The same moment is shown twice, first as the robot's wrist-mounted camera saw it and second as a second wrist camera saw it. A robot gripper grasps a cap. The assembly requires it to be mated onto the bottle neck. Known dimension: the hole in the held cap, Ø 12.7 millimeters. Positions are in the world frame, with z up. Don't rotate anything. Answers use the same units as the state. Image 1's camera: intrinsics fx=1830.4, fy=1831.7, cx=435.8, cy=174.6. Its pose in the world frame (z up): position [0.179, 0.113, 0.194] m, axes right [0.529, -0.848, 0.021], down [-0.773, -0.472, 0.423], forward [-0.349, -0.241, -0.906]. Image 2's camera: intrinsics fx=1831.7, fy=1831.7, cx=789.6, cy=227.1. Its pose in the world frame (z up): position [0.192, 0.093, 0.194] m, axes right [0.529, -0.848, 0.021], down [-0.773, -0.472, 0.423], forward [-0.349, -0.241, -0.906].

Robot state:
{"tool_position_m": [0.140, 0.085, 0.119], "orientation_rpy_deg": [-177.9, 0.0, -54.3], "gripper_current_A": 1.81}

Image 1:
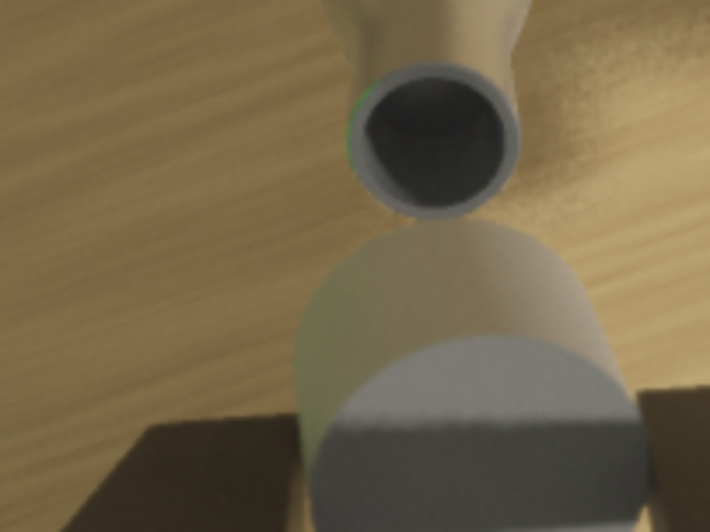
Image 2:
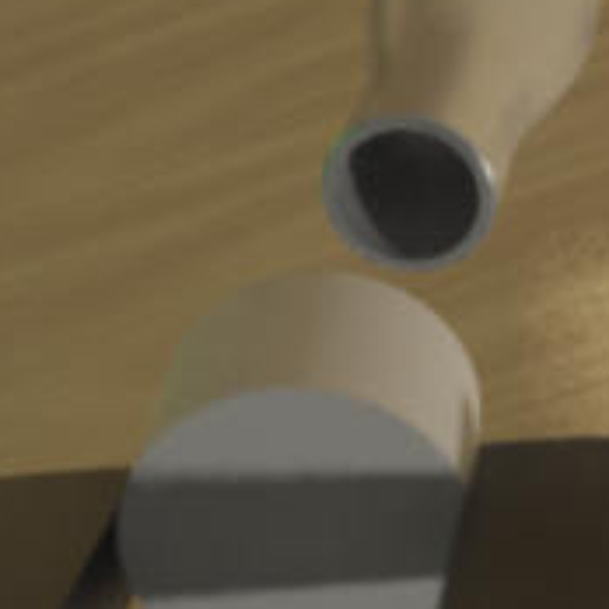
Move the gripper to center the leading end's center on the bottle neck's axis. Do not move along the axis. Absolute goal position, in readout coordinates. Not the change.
[0.140, 0.085, 0.119]
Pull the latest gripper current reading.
1.81 A
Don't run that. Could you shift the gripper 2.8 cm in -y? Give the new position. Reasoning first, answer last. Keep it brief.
Now at [0.140, 0.085, 0.119]
Move by [0.000, -0.028, 0.000]
x: 0.140 + 0.000 = 0.140
y: 0.085 - 0.028 = 0.057
z: 0.119 + 0.000 = 0.119
Answer: [0.140, 0.057, 0.119]
